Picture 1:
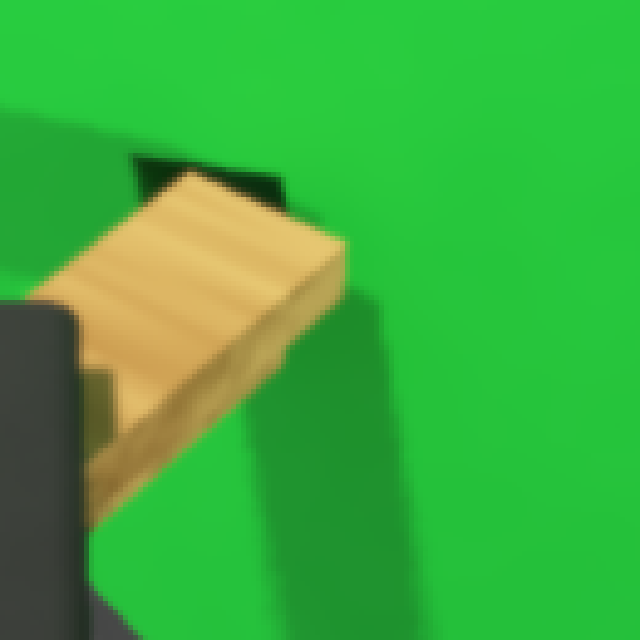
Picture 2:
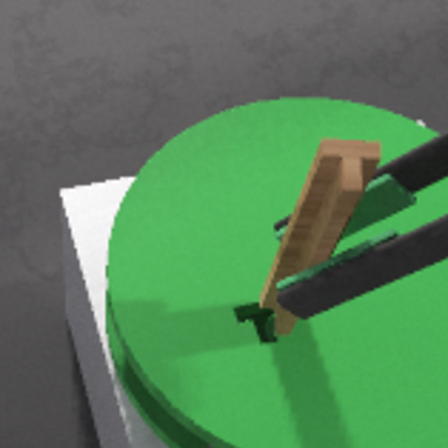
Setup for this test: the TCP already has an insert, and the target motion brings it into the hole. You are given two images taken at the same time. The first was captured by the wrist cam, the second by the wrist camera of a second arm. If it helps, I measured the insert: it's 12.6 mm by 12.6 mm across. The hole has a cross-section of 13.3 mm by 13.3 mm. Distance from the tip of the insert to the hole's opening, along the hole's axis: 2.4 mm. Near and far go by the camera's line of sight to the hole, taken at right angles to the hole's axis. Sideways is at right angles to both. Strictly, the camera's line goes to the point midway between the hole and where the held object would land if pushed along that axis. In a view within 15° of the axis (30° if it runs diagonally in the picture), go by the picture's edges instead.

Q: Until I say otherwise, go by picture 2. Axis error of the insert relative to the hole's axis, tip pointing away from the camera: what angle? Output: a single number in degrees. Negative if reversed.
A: 3
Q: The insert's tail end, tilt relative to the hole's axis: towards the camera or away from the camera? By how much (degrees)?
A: towards, 3°
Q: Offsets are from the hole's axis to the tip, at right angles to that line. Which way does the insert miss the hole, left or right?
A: right
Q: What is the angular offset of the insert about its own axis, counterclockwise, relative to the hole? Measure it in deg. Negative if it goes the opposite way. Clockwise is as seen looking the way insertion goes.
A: -17
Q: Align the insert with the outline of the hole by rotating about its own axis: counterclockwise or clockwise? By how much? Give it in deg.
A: counterclockwise, 17°
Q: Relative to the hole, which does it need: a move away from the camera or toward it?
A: toward
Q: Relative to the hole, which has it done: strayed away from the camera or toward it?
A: away
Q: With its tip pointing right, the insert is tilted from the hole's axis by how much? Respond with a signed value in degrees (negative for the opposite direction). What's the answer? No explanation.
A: -2
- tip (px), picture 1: [262, 282]
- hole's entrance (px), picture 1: [219, 252]
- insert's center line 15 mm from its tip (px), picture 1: [125, 396]
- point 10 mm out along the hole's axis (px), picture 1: [129, 316]
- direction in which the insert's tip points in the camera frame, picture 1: [0.65, -0.44, 0.62]
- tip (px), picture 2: [282, 315]
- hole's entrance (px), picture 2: [262, 322]
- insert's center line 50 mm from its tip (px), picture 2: [326, 219]
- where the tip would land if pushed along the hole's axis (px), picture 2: [280, 319]
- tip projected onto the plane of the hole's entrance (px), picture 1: [283, 267]
